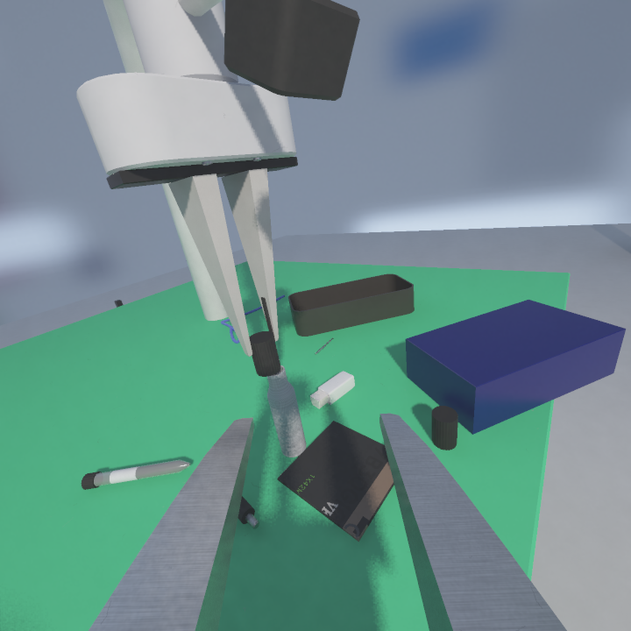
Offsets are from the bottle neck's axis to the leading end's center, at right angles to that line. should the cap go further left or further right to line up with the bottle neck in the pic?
further right
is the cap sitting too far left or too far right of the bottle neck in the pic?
too far left
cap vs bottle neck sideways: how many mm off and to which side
5.0 mm, left
